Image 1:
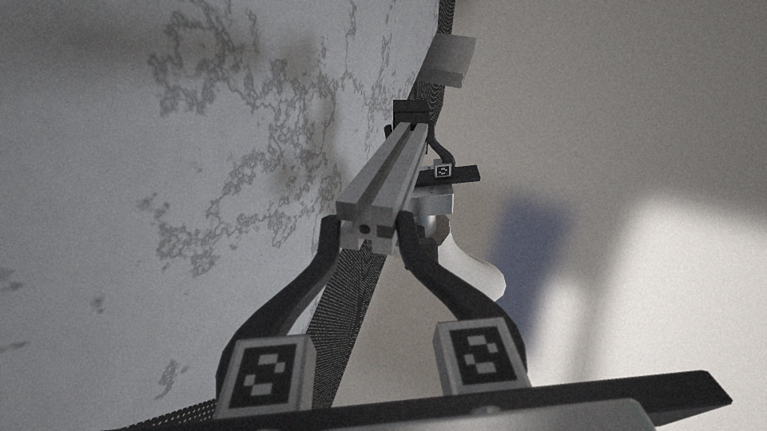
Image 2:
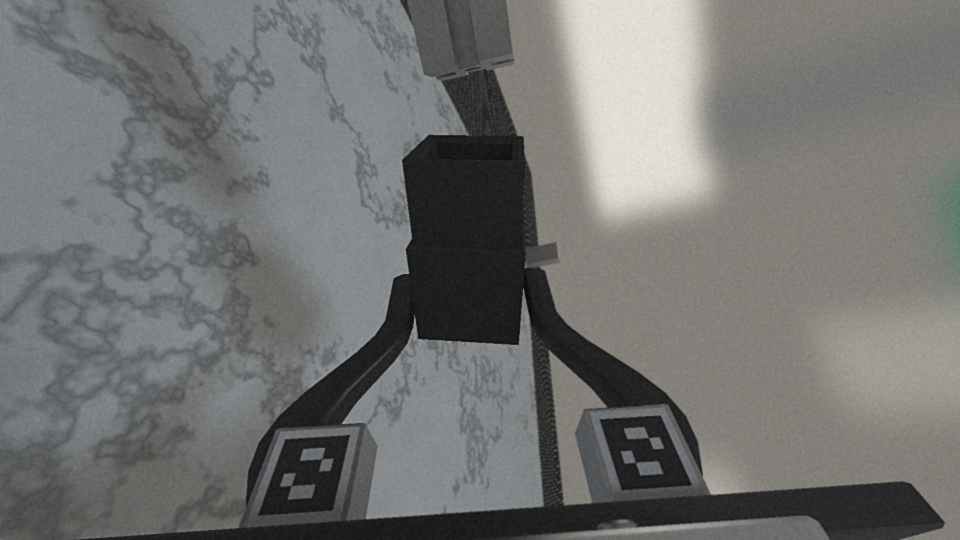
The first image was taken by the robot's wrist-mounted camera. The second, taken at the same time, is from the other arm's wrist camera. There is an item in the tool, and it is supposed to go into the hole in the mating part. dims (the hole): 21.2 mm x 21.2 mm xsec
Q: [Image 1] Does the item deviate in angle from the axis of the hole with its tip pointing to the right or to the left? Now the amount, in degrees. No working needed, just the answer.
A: 10 degrees right

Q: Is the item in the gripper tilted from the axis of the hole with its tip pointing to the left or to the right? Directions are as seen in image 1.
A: Right

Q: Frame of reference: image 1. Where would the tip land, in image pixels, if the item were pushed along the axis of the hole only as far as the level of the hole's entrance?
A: (412, 128)

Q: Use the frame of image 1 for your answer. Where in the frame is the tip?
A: (413, 137)

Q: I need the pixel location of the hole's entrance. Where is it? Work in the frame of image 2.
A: (470, 146)

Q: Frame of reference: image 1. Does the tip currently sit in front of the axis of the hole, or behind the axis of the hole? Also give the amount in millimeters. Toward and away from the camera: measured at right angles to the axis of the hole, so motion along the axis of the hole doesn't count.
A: 8 mm in front

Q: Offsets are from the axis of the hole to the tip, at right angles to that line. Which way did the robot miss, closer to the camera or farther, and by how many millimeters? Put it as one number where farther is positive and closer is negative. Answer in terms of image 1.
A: -8 mm

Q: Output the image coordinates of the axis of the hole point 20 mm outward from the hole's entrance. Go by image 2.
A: (468, 51)

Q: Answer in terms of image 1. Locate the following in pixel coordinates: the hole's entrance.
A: (411, 138)

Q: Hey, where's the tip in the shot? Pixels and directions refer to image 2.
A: (473, 69)

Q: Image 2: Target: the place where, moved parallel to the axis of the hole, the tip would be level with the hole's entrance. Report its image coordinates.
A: (474, 139)

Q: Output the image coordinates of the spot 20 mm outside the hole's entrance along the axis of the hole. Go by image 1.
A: (412, 149)

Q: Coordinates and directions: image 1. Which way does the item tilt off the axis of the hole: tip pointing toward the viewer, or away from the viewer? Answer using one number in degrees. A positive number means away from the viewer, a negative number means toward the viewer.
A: 9
